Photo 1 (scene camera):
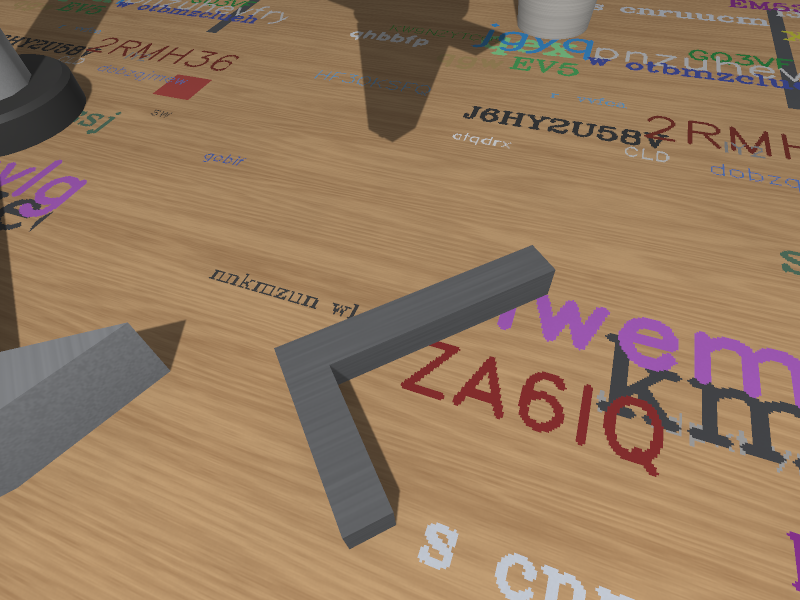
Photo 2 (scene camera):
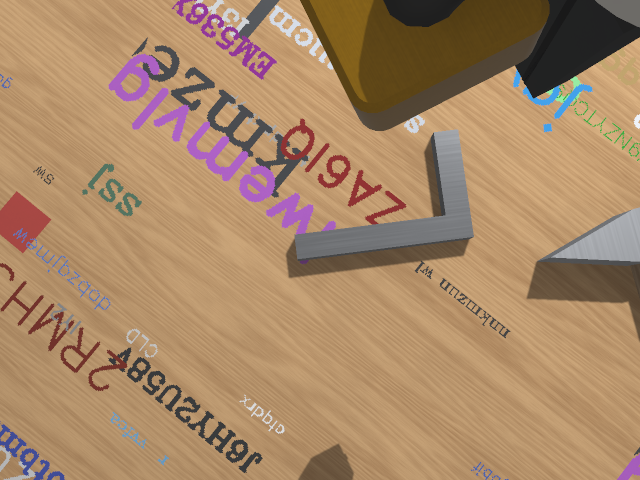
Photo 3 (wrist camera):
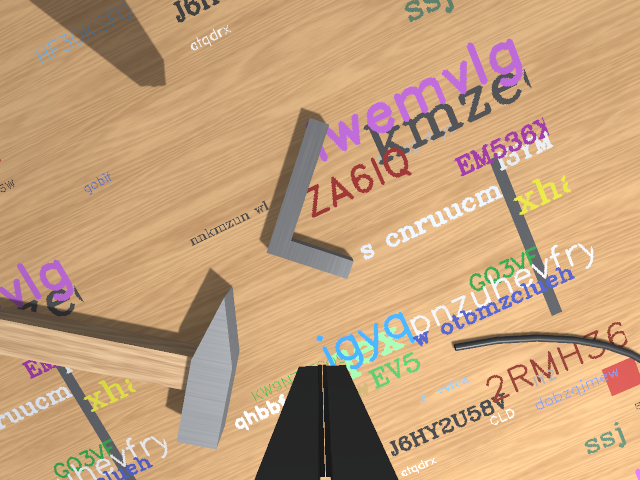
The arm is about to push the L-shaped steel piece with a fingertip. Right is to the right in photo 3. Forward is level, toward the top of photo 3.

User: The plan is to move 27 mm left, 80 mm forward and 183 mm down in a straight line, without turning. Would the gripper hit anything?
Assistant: No
